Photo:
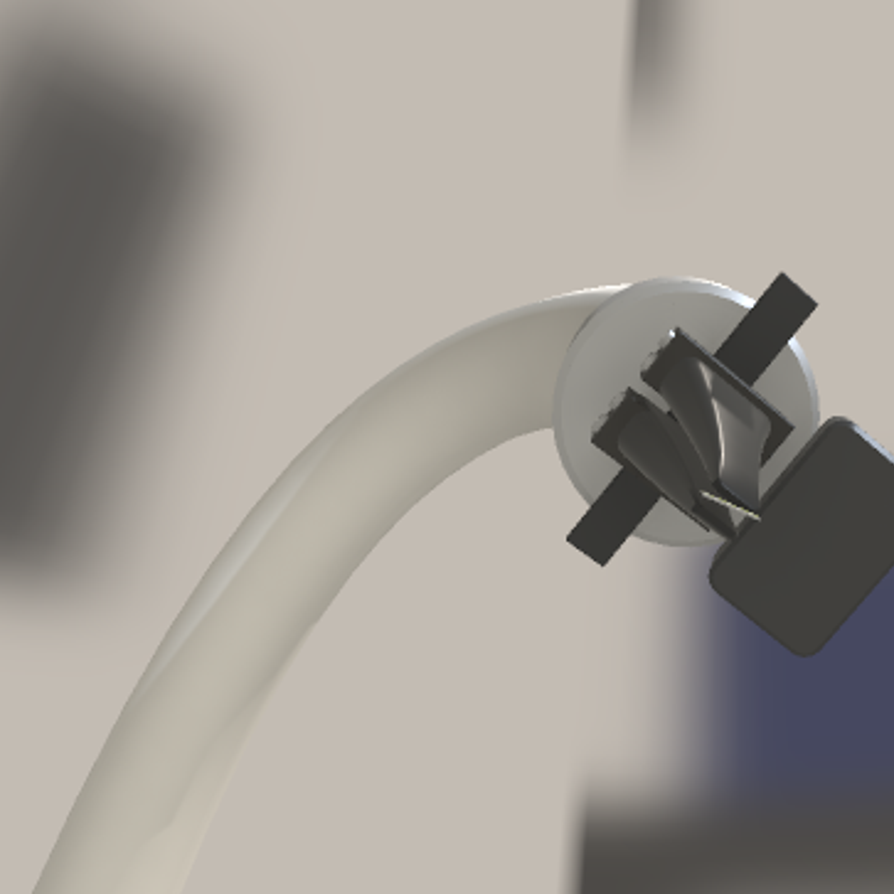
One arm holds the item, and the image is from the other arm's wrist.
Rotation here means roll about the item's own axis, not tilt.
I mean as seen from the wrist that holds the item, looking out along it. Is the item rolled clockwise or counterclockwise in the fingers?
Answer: Clockwise
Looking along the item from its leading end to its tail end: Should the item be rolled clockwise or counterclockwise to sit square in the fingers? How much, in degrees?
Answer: 15° clockwise
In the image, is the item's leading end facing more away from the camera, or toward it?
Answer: Toward
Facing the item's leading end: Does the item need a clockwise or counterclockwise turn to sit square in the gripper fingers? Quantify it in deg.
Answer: 15° clockwise
